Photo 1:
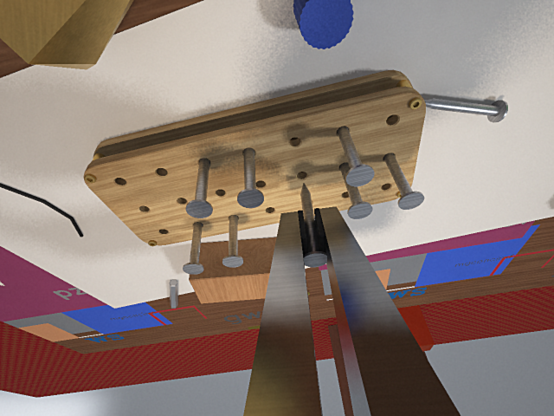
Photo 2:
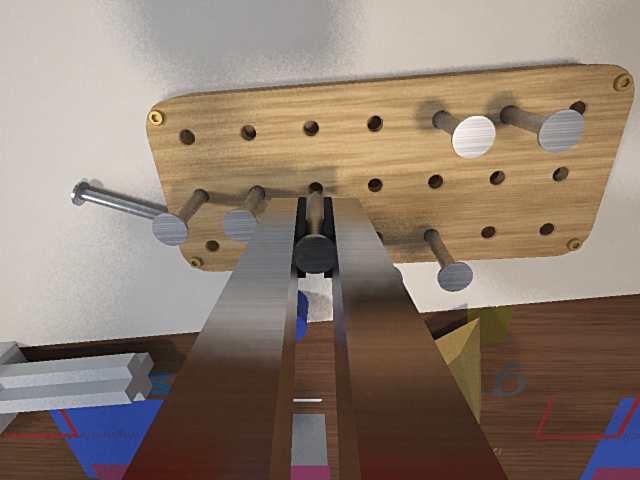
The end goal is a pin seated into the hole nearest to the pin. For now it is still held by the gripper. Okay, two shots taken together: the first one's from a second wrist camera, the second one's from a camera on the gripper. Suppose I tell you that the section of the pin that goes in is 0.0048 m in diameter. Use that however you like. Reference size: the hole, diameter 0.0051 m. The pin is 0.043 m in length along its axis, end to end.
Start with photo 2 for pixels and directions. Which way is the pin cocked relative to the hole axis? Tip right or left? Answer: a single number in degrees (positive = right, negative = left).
-2
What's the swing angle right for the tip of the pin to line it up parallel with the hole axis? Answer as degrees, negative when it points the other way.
2
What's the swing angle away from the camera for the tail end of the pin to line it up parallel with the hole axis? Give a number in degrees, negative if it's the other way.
0
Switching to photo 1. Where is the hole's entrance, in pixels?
(302, 176)
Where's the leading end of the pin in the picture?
(303, 183)
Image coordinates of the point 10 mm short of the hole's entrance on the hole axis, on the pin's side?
(305, 190)
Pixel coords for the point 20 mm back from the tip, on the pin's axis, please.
(308, 215)
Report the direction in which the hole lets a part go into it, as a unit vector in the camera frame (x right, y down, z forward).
[-0.07, -0.75, 0.66]
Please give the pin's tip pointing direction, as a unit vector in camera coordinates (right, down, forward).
[-0.04, -0.75, 0.66]
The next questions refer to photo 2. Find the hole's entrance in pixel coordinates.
(315, 189)
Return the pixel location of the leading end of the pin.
(314, 192)
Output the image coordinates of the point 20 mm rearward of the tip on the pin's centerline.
(314, 216)
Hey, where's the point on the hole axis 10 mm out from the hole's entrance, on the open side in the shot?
(314, 199)
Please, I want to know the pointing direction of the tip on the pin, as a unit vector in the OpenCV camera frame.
[0.00, -0.46, 0.89]
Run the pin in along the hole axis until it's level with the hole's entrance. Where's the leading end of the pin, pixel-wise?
(315, 187)
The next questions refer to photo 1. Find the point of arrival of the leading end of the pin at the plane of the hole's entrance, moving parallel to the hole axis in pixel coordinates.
(302, 176)
